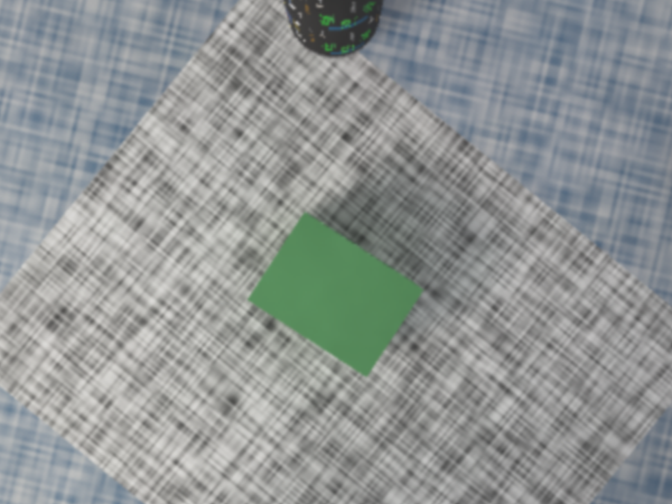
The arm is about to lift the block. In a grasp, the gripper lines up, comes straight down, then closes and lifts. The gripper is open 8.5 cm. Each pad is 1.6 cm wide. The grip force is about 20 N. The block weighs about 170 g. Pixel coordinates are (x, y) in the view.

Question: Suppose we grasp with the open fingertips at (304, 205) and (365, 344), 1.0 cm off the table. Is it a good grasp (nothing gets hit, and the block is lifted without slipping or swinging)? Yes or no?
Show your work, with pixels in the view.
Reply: Way in: a finger hits the block at (382, 353).
Answer: No
